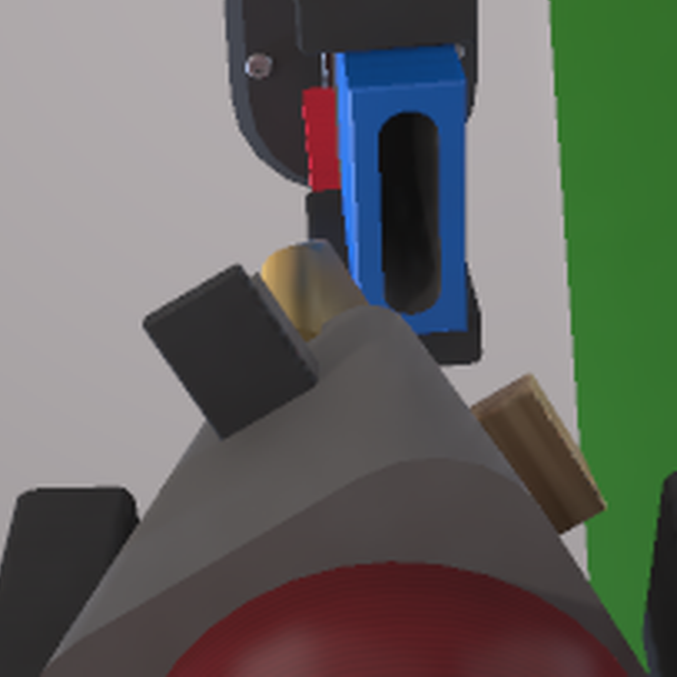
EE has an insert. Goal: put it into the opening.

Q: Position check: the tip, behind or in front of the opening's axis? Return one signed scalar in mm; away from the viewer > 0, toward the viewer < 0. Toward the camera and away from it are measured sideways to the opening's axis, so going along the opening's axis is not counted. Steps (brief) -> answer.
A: Tip at (341, 282), opening at (410, 216)
Gap along the axis ≈ 13.9 mm
Pushed straight in, it lands at (333, 210)
Its miss has a component of 18.1 px toward the viewer
Scale that way ≈ 6.85 px/mm
Offset = 18.1 / 6.85 = 2.6 mm
Answer: -2.6

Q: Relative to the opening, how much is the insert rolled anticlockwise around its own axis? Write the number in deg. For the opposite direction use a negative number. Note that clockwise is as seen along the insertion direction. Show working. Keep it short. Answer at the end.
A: Across its tip, its midline runs from (331, 288) to (351, 276)
Matched to the opening, that would run from (329, 283) to (352, 281)
So it's rolled about 28° anticlockwise
Answer: 28

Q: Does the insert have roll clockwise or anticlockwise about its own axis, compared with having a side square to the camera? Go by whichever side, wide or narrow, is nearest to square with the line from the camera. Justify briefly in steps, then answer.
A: Across its tip, its midline runs from (331, 288) to (351, 276)
Square to the camera, that would run from (329, 283) to (352, 280)
So it's rolled about 25° anticlockwise
Answer: Anticlockwise

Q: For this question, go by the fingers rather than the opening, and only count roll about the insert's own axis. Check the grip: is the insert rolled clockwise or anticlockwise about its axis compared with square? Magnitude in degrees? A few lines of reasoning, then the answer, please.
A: Across its tip, its midline runs from (331, 288) to (351, 276)
Square in the fingers, that would run from (329, 282) to (352, 281)
So it's rolled about 28° anticlockwise
Answer: Anticlockwise, 28 deg

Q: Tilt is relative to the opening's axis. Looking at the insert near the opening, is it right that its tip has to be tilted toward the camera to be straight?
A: Yes

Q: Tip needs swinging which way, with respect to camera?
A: Toward the camera.
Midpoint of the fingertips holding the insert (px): (400, 564)
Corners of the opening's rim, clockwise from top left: (377, 114), (438, 110), (441, 310), (383, 315)
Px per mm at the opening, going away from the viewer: 6.8
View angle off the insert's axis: 28 deg
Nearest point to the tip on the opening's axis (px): (424, 288)
